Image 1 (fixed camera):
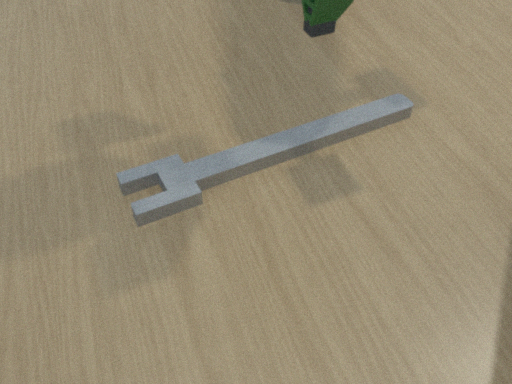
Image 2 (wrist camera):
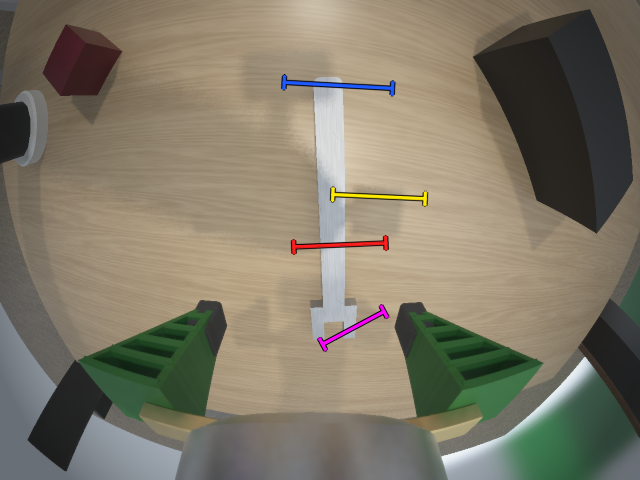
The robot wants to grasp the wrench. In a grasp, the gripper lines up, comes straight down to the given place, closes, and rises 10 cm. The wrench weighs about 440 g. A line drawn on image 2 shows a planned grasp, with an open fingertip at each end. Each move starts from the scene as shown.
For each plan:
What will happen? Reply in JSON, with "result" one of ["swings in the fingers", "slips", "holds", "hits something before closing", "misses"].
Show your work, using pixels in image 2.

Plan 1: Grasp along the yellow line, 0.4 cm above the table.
Open fingertips: [332, 194] and [425, 198]
Way in: a finger hits the wrench at [319, 205].
Answer: {"result": "hits something before closing"}

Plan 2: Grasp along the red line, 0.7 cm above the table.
Open fingertips: [293, 246] and [385, 242]
Way in: clear.
The fingers overlap it by 0.4 cm from their tips.
Width at the pads: 1.8 cm
Once gripped, the pads press on it head-on.
Weight: about 440 g
Center of mass: [332, 244], 0.0 cm horizontally from the middle of where it's gripped
The pads can hold that.
Answer: {"result": "holds"}
